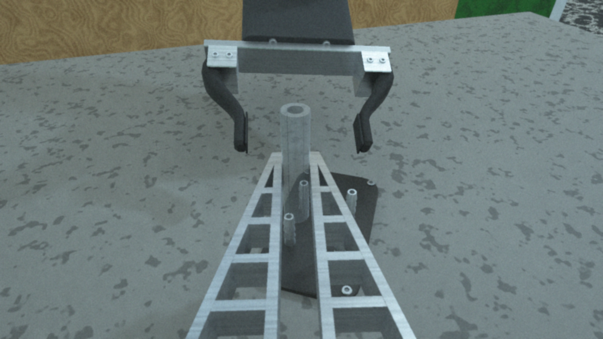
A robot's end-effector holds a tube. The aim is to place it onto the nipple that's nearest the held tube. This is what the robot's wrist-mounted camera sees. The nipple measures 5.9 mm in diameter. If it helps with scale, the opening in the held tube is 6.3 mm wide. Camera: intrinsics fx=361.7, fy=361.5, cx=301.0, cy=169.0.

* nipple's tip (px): (288, 216)
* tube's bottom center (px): (296, 214)
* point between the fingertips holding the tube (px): (295, 162)
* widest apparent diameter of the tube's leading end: 25 px
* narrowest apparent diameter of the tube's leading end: 17 px
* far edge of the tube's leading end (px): (296, 206)
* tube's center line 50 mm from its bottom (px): (295, 117)
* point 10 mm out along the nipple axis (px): (288, 201)
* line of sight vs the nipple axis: 44.7 degrees
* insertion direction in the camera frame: [0.01, 0.79, 0.61]
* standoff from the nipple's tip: 7.8 mm
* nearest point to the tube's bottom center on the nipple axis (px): (288, 204)
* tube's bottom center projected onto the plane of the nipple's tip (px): (296, 226)
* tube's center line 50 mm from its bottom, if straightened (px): (294, 118)
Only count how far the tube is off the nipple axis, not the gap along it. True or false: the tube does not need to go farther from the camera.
False
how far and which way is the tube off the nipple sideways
3.6 mm right
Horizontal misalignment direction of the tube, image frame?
right
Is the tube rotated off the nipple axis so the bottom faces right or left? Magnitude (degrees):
left, 0.5 degrees
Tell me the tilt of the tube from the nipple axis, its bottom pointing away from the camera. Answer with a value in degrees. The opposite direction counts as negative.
-0.9
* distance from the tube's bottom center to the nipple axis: 7.6 mm
